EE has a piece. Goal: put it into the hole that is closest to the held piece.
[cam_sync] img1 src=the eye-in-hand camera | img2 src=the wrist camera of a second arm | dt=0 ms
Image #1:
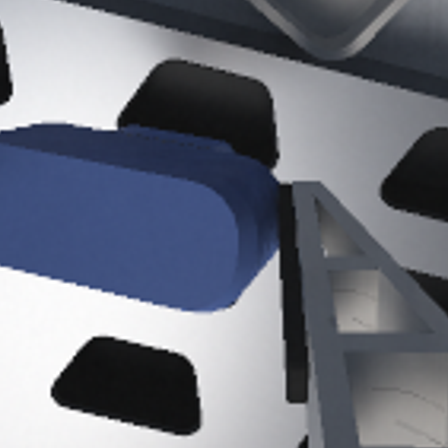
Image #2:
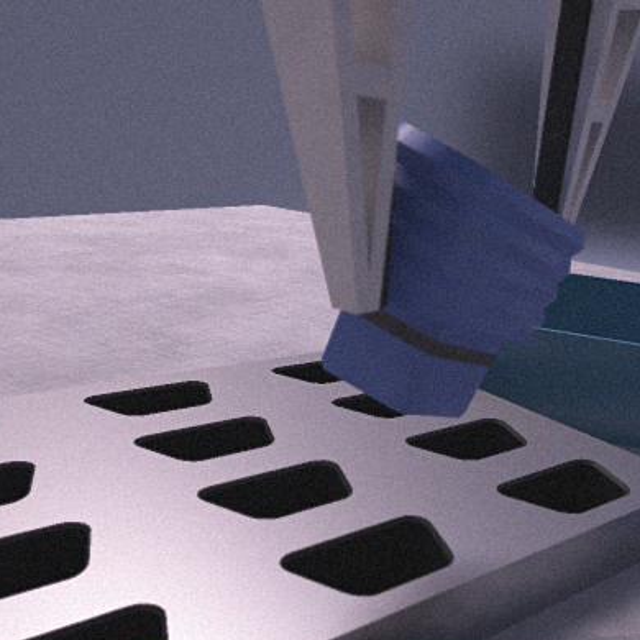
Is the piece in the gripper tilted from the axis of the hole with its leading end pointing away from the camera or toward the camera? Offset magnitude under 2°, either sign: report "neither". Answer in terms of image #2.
Toward
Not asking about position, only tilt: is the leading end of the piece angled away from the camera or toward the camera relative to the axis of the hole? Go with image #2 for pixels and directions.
Toward
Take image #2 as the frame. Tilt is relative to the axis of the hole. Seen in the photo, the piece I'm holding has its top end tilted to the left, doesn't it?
No
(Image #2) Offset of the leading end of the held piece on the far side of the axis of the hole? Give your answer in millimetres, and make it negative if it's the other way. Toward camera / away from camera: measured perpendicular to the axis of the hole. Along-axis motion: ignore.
+2.2
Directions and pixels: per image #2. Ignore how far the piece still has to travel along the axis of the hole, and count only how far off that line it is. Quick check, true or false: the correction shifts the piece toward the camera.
True
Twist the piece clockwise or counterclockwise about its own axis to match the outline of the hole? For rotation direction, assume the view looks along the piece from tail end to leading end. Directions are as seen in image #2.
Clockwise
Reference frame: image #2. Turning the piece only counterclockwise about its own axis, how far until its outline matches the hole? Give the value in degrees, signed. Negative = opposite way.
-9
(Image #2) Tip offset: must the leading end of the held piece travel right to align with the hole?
No
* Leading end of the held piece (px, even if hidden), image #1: (174, 176)
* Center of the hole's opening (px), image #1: (204, 113)
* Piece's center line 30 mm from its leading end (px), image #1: (104, 211)
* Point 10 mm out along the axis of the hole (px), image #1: (201, 131)
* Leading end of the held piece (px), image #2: (403, 394)
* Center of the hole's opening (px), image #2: (379, 555)
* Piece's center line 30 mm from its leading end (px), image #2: (481, 228)
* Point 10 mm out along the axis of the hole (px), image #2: (381, 513)
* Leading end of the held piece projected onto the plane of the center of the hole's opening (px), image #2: (393, 551)
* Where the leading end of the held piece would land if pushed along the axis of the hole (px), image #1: (190, 109)
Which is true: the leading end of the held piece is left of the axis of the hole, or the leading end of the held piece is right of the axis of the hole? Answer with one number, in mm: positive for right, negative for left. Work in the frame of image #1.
-3.5
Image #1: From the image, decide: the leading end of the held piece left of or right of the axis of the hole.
Left
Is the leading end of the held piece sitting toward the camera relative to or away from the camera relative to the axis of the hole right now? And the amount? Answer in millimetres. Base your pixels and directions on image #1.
Toward, 0.4 mm
